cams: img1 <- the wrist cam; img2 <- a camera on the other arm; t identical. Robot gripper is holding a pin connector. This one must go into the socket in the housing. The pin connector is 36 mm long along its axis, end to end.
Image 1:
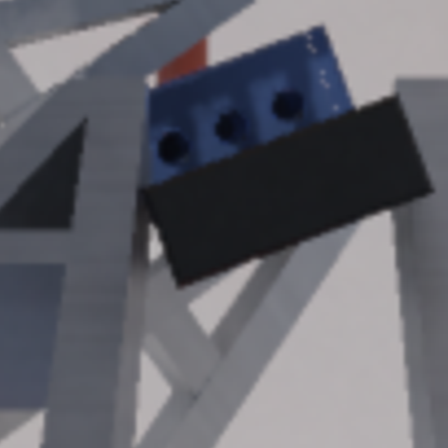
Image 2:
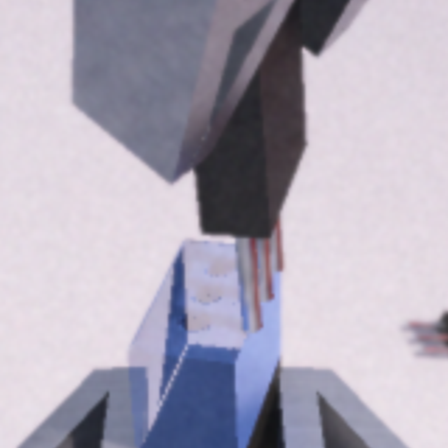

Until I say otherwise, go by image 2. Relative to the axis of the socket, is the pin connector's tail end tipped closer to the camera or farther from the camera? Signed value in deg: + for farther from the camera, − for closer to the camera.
-2

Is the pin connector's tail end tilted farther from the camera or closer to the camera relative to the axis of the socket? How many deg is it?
closer, 2 degrees

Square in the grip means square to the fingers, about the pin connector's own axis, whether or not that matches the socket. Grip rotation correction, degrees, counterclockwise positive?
-20°

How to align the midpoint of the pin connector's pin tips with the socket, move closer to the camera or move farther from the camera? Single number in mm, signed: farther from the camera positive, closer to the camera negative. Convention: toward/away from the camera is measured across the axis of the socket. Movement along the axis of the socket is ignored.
1.1

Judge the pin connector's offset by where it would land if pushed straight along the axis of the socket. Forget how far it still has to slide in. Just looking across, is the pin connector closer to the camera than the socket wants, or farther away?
closer

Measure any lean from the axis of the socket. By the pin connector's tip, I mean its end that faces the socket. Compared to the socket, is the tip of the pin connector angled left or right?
Right.

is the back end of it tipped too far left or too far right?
left

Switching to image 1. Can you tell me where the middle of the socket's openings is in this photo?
(230, 126)

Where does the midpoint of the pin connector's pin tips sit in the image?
(255, 192)

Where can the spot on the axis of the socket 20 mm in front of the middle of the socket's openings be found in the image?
(265, 121)

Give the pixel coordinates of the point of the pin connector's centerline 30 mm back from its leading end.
(281, 191)

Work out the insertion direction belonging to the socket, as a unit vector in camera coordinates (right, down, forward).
[-0.10, 0.00, 1.00]

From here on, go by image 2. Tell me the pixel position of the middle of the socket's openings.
(207, 293)

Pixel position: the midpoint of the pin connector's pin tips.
(263, 296)

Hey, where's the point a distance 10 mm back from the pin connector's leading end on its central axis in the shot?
(254, 167)

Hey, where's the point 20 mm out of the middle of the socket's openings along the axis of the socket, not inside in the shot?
(194, 14)

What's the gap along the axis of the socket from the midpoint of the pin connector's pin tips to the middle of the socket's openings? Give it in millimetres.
0.3 mm

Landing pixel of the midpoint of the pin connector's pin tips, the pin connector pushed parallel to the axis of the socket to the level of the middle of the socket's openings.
(263, 300)

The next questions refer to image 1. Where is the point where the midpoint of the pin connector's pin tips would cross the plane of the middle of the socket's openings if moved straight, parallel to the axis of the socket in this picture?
(254, 192)

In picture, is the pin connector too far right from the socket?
Yes

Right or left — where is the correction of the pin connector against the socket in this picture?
Left
